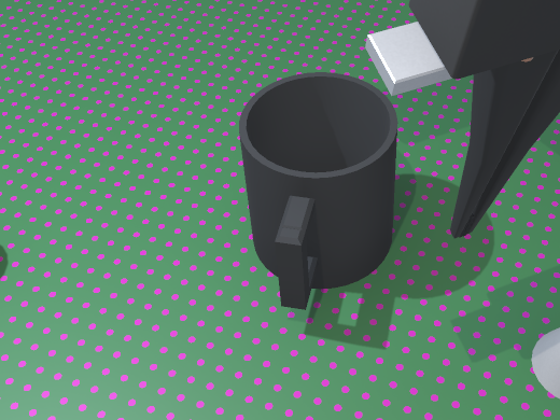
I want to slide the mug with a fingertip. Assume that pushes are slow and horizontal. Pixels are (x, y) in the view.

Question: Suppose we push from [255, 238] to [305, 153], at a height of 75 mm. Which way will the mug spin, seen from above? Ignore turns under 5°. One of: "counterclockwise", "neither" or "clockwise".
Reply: neither
